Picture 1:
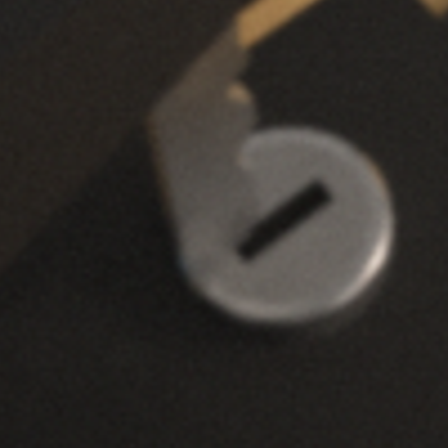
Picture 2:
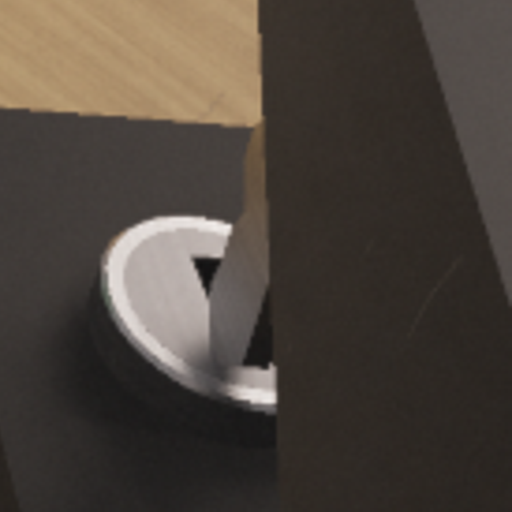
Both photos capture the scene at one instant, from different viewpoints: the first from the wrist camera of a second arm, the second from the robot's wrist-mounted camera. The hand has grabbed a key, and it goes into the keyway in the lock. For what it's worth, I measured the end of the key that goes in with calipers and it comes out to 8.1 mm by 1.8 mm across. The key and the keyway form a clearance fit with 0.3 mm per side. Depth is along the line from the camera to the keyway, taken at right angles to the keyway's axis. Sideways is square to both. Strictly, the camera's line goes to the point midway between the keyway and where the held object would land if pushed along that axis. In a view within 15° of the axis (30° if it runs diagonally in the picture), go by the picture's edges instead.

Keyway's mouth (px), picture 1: [282, 220]
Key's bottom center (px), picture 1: [227, 239]
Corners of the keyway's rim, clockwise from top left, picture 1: [227, 243], [317, 177], [336, 198], [246, 265]
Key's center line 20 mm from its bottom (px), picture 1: [201, 101]
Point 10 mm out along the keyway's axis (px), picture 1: [270, 160]
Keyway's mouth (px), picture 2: [227, 305]
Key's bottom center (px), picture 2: [227, 351]
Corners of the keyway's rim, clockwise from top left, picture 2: [189, 255], [224, 258], [266, 358], [229, 355]
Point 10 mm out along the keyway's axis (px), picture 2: [266, 207]
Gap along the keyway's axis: 0.2 mm
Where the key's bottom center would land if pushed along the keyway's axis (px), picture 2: [226, 353]
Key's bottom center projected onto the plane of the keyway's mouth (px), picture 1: [227, 240]
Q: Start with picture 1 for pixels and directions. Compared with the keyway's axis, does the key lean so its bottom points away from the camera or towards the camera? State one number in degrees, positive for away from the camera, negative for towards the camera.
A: -3
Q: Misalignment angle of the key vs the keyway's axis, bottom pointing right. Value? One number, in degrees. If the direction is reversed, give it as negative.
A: -1
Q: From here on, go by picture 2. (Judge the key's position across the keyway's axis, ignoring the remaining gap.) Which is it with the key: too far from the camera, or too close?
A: Too close to the camera, 4.4 mm.
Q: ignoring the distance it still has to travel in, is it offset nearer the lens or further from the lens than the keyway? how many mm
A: nearer the lens, 4.4 mm
